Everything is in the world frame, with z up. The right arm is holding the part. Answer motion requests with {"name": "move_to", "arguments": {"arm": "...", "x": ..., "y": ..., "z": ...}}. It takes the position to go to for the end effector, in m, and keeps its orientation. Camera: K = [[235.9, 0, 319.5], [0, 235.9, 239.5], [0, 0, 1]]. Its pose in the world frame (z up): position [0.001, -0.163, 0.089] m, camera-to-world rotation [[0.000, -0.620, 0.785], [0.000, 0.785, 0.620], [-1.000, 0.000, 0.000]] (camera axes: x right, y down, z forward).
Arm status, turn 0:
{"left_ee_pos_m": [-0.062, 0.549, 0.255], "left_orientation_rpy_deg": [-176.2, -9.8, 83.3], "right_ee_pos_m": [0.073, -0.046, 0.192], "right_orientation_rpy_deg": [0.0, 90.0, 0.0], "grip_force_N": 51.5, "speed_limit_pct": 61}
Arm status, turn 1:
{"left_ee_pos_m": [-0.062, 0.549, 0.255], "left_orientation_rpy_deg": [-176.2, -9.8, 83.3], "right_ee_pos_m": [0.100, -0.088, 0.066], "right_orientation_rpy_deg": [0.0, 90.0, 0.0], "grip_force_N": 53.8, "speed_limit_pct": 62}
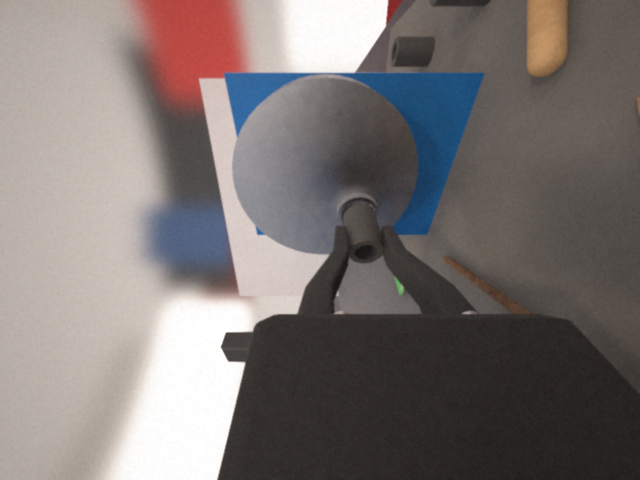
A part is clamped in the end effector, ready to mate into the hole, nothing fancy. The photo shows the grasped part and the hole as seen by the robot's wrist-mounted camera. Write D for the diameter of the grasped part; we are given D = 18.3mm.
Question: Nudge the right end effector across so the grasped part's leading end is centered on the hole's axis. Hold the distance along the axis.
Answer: {"name": "move_to", "arguments": {"arm": "right", "x": 0.100, "y": -0.086, "z": 0.066}}
